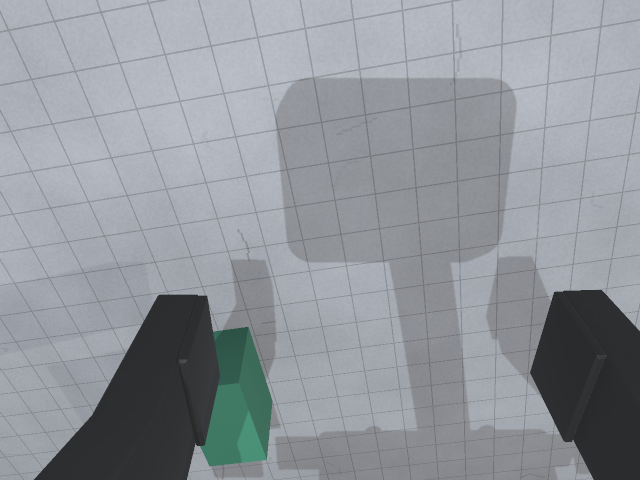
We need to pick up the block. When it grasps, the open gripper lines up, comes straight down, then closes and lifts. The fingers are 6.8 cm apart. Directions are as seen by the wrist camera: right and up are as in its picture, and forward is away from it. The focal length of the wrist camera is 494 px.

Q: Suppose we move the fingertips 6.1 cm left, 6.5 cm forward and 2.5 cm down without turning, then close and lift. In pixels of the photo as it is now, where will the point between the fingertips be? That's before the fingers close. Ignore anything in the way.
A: (175, 373)

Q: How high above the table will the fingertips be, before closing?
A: 1.0 cm

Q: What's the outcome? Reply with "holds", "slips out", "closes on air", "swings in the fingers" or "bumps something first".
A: holds
